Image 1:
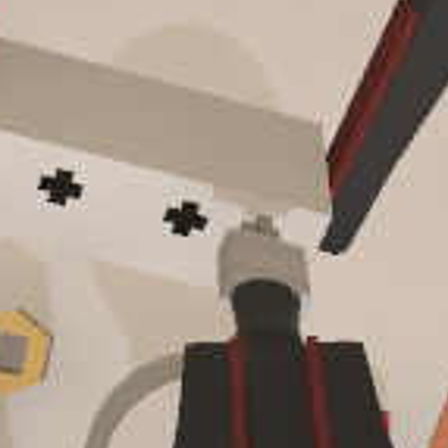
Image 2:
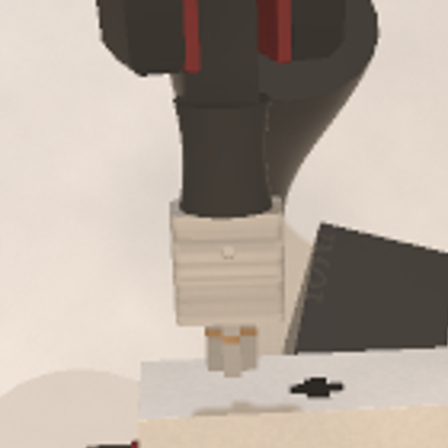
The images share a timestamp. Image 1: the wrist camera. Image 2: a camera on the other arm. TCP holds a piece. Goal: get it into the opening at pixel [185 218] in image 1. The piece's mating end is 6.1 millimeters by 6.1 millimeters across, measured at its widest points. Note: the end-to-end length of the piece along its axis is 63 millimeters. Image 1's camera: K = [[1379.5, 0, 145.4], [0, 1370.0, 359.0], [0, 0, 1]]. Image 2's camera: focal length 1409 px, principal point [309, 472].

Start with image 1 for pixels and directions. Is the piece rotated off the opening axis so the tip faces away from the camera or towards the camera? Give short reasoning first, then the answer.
If it were straight, the piece would be seen about 36° from end-on
It's seen about 32° from end-on
Its back end leans 36 - 32 = 4° towards the camera, so its tip points away from the camera
Answer: Away

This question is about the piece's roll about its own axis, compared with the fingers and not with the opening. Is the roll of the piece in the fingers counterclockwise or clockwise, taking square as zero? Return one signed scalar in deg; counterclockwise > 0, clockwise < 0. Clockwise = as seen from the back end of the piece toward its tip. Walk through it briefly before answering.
Across its tip, its midline runs from [240, 224] to [276, 234]
Square in the fingers, that would run from [239, 229] to [278, 229]
So it's rolled about 19° clockwise
Answer: -19

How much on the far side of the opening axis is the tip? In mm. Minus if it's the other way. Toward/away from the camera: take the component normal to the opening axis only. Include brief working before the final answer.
Image 1: tip at [258, 229], opening at [185, 218]
Image 2: tip at [232, 367], opening at [316, 388]
Let g be the gap along the axis, d the offset away from image 1's camera, and s the offset to the right in image 1
s ≈ 11.6 mm
In image 1 it looks 1.5 mm out along the axis: 0.58 g + 0.81 d - 0.04 s = 1.5
In image 2 it looks 2.7 mm out along the axis: 0.93 g + 0.34 d - 0.14 s = 2.7
Solving: g = 5.1 mm, d = -1.2 mm
Answer: -1.2

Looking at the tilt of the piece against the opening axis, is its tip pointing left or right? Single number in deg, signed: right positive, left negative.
-1
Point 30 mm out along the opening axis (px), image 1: [183, 339]
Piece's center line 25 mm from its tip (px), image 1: [267, 321]
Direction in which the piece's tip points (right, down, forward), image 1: [0.02, -0.61, 0.80]
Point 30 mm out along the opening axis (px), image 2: [312, 150]
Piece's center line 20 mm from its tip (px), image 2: [226, 208]
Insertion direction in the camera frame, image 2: [0.02, 0.91, 0.42]
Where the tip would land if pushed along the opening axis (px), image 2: [234, 407]
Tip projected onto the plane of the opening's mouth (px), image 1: [257, 210]
